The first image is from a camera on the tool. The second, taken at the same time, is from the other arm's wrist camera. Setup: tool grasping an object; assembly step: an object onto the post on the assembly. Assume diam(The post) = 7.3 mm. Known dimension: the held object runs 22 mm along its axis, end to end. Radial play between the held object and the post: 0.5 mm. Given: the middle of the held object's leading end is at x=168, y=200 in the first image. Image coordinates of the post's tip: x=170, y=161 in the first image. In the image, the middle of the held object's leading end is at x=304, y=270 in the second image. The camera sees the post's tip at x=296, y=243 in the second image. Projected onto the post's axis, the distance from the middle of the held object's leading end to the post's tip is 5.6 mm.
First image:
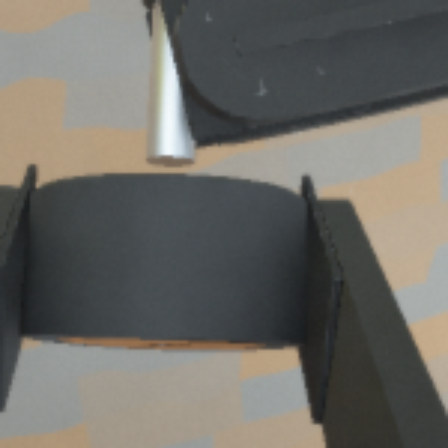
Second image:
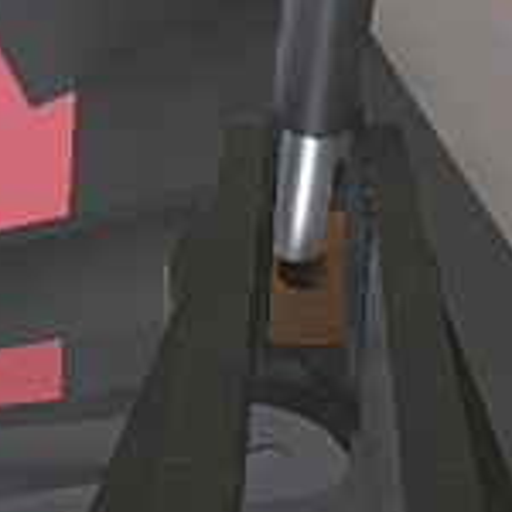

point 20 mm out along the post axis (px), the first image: x=164, y=295
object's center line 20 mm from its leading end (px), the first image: x=162, y=334
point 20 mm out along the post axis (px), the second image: x=284, y=328
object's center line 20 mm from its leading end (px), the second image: x=292, y=352
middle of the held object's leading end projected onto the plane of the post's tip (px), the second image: x=308, y=245
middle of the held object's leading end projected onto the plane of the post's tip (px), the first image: x=169, y=164
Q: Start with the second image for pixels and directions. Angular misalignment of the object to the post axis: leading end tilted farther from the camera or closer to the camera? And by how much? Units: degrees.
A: 0°
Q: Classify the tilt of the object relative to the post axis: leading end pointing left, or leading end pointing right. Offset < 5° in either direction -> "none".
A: none
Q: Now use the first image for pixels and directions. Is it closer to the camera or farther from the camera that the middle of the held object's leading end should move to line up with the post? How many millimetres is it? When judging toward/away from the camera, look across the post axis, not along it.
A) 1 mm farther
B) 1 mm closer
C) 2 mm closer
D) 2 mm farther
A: C
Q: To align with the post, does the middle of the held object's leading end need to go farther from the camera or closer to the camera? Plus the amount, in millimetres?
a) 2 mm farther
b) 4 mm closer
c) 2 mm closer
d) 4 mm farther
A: c
